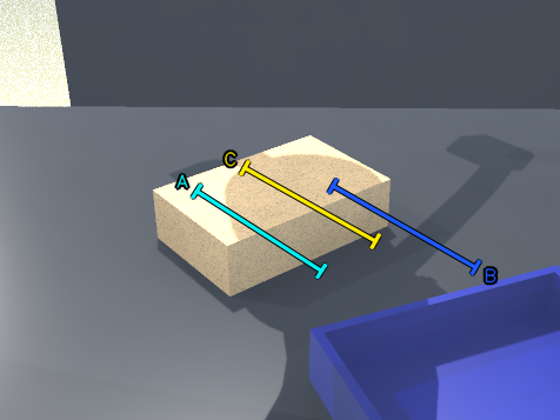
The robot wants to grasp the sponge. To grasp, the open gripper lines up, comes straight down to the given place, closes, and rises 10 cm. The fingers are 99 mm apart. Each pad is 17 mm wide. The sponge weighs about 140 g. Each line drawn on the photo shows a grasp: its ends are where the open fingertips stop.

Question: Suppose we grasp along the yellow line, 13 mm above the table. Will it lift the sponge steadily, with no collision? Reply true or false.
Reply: true
